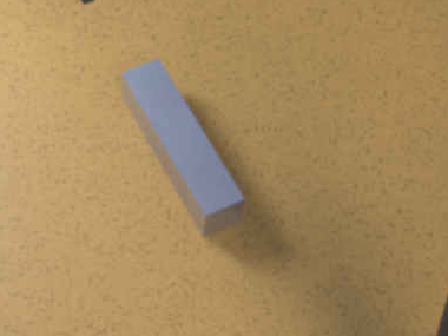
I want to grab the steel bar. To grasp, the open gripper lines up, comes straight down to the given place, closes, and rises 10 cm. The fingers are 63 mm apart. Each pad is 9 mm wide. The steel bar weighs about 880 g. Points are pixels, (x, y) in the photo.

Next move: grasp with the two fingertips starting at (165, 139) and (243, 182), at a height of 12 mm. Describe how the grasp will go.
A finger hits the steel bar on the way in.
